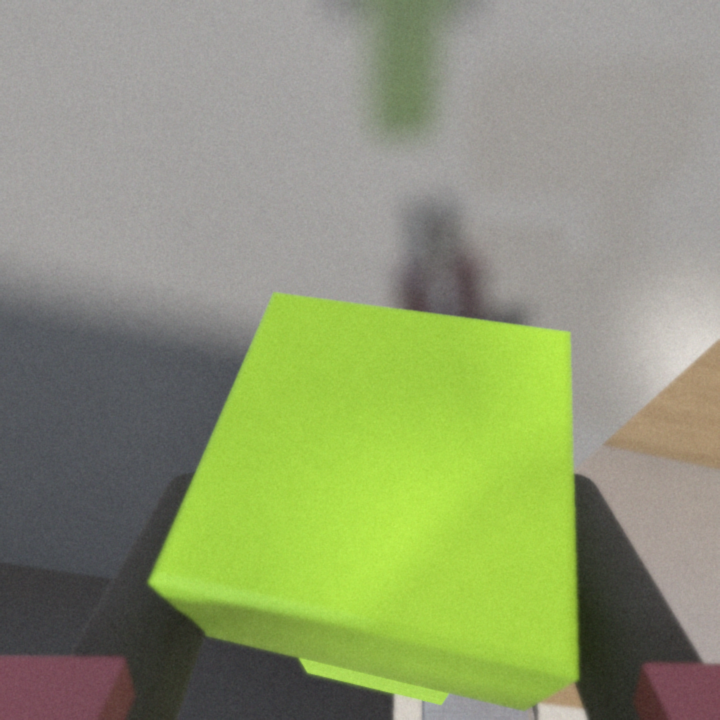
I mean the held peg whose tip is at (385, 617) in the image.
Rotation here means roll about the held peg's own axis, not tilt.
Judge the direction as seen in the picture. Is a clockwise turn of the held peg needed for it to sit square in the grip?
no
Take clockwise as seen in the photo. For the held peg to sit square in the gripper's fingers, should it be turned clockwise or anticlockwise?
anticlockwise
